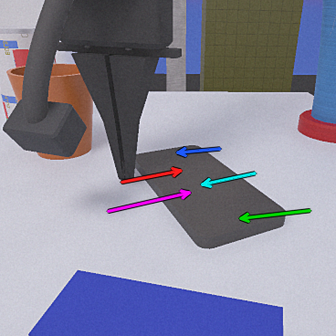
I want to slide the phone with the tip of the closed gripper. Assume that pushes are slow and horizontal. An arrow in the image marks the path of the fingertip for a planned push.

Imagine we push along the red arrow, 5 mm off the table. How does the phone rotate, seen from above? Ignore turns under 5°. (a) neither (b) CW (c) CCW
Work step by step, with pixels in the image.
The push goes from [122, 182] to [180, 170].
In the image, it goes mostly right.
The center of mass is at [198, 184].
The push's line passes above the center of mass.
Pushing right, above the center of mass, turns it clockwise.
Answer: b
